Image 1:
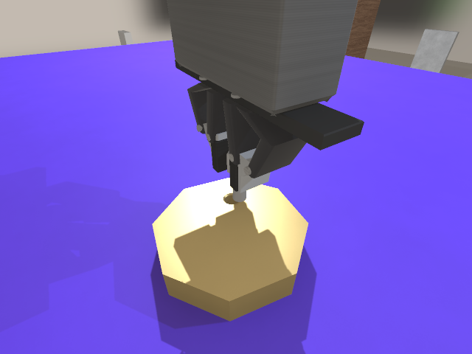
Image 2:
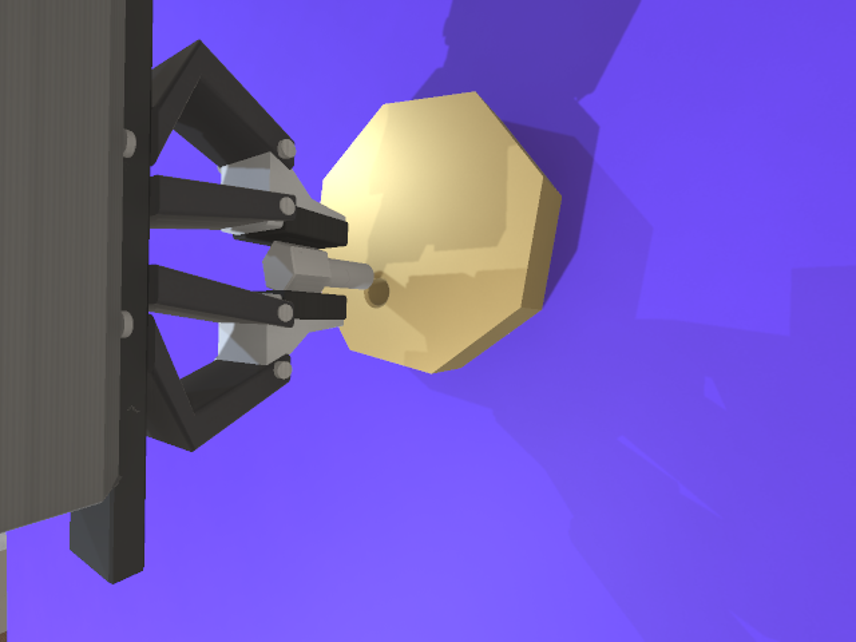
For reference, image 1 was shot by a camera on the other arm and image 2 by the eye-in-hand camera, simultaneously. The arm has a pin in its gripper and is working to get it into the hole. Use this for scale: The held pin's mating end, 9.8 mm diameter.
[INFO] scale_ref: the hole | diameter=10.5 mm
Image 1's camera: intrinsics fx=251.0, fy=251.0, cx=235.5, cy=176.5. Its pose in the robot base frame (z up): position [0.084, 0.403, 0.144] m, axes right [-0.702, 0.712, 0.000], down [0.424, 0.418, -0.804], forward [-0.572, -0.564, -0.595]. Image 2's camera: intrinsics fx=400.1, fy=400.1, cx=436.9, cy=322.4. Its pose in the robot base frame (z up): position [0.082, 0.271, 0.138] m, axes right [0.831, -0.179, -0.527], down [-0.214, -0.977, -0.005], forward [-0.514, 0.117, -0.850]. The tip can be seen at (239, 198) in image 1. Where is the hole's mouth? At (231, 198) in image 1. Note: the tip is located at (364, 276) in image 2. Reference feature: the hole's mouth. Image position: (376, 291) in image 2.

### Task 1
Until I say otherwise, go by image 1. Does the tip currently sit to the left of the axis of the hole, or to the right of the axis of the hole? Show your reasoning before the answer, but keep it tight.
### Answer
Tip at (239, 198), hole at (231, 198)
Gap along the axis ≈ 3.1 mm
Pushed straight in, it lands at (239, 201)
Its miss has a component of 7.7 px to the right
Scale that way ≈ 1.37 px/mm
Offset = 7.7 / 1.37 = 5.6 mm
Final answer: Right

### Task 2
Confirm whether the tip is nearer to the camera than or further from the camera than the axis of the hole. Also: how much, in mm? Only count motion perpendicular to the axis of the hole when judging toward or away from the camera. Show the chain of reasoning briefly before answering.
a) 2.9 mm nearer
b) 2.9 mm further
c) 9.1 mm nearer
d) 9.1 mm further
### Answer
Image 1: tip at (239, 198), hole at (231, 198)
Image 2: tip at (364, 276), hole at (376, 291)
Let g be the gap along the axis, d the offset away from image 1's camera, and s the offset to the right in image 1
s ≈ 5.6 mm
In image 1 it looks 0.3 mm out along the axis: 0.75 g + 0.66 d - 0.01 s = 0.3
In image 2 it looks -5.1 mm across the axis (down is positive): 0.9 d - 0.44 s = -5.1
Solving: g = 3.1 mm, d = -2.9 mm
Final answer: a
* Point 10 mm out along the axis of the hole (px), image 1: (231, 187)
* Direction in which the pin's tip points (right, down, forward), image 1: [0.01, 0.82, 0.57]
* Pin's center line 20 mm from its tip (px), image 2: (323, 272)
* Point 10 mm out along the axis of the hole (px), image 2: (358, 289)
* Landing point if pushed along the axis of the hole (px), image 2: (370, 277)
